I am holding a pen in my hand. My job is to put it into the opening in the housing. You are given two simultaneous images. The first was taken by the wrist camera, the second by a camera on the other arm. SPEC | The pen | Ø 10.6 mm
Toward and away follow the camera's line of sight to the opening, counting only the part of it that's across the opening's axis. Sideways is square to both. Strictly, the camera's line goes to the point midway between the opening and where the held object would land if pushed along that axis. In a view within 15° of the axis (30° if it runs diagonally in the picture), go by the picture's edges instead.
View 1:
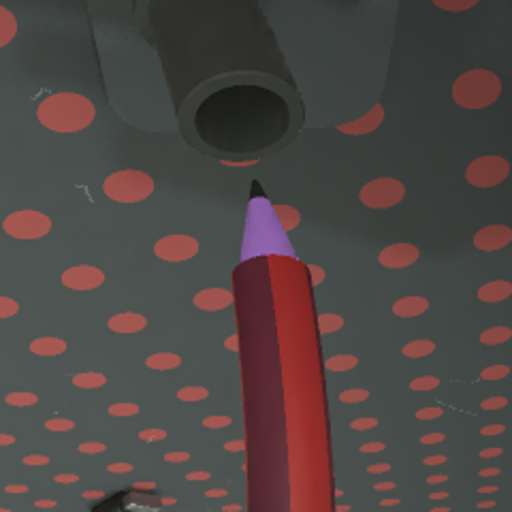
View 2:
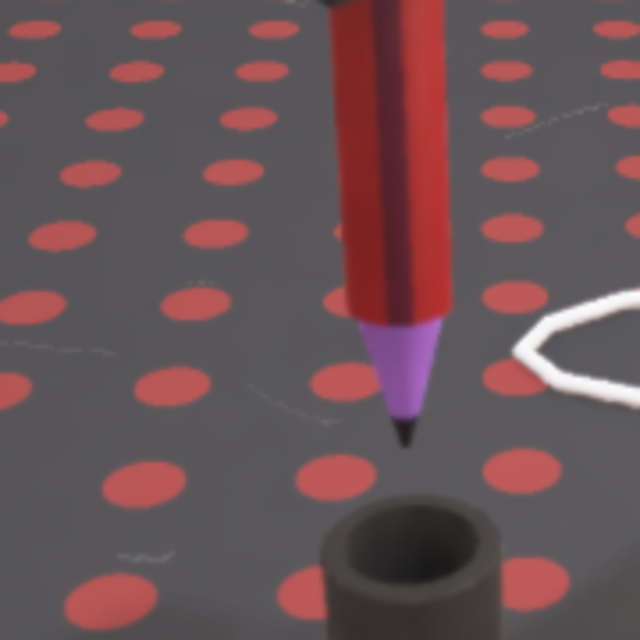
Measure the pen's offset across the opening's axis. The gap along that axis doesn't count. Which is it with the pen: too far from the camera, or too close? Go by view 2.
Too far from the camera, 1 mm.
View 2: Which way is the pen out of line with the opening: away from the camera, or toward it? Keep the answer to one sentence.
It is out of line away from the camera.
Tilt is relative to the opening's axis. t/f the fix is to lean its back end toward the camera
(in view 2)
true
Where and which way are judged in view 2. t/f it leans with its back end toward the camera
false
